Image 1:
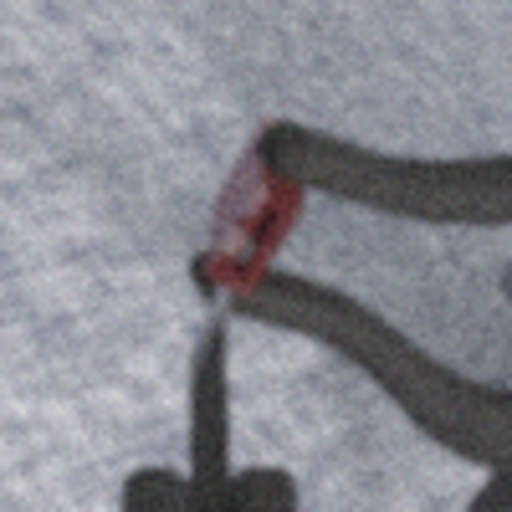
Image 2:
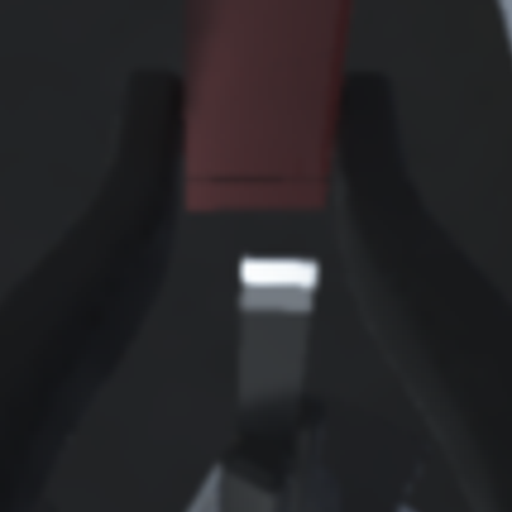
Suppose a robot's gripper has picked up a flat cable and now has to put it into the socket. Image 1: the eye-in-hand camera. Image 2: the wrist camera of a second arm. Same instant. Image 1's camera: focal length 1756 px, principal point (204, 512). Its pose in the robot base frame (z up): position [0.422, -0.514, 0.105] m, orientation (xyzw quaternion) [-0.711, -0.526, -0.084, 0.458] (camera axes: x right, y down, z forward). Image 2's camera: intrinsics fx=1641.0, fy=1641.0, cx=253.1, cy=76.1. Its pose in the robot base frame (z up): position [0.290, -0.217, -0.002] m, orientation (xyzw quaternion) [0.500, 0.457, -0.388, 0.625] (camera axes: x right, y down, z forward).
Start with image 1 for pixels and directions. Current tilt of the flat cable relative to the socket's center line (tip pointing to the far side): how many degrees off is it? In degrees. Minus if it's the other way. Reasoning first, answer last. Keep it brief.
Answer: If it were straight, the flat cable would be seen about 19° from end-on
It's seen about 20° from end-on
Its back end leans 20 - 19 = 1° to the far side, so its tip points to the near side
Answer: -1
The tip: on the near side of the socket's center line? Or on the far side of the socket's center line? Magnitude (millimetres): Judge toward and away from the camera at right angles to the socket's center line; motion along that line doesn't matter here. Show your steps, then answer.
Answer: Image 1: tip at (208, 317), socket at (254, 242)
Image 2: tip at (279, 261), socket at (254, 181)
Let g be the gap along the axis, d the offset away from image 1's camera, and s the offset to the right in image 1
s ≈ -4.3 mm
In image 1 it looks 7.8 mm out along the axis: 0.29 g + 0.96 d + 0.04 s = 7.8
In image 2 it looks 8.1 mm out along the axis: 0.5 g + 0.32 d + 0.81 s = 8.1
Solving: g = 22.1 mm, d = 1.6 mm
Answer: Far side, 1.6 mm
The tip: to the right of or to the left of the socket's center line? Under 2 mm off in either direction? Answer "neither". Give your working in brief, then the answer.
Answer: Tip at (208, 317), socket at (254, 242)
Gap along the axis ≈ 22.1 mm
Pushed straight in, it lands at (215, 254)
Its miss has a component of 37.8 px left
Scale that way ≈ 8.8 px/mm
Offset = 37.8 / 8.8 = 4.3 mm
Answer: Left
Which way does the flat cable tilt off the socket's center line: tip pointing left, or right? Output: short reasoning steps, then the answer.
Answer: Tip at (208, 317)
30 mm back along its center line: (209, 438)
If it were straight, that would be at (195, 431)
The difference has a component of 14.4 px right
At about 11.48 px/mm, that's 14.4 / 11.48 = 1.3 mm
Its back end leans asin(1.3 / 30) = 2° that way, so its tip points left
Answer: Left
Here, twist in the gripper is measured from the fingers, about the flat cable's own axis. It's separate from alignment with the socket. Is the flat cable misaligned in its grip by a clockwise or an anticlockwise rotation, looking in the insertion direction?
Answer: Clockwise
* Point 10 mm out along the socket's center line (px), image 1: (253, 269)
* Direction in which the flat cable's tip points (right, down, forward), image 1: [0.00, -0.45, 0.89]
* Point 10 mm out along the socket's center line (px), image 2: (251, 232)
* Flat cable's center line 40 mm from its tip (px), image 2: (267, 423)
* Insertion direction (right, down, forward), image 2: [0.03, -0.55, -0.83]
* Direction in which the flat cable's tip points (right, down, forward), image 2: [0.03, -0.59, -0.81]
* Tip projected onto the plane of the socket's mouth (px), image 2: (289, 151)
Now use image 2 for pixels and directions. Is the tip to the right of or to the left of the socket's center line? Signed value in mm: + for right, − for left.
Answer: 3.1
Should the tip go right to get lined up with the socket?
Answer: No
